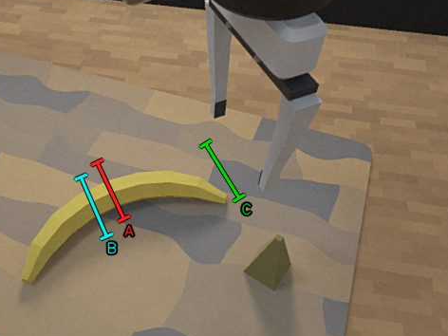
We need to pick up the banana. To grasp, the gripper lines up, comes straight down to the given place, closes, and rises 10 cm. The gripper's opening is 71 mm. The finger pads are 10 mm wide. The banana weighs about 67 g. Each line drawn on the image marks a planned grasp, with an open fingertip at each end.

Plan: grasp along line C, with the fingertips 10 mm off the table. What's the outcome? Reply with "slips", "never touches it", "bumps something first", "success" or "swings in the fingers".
never touches it
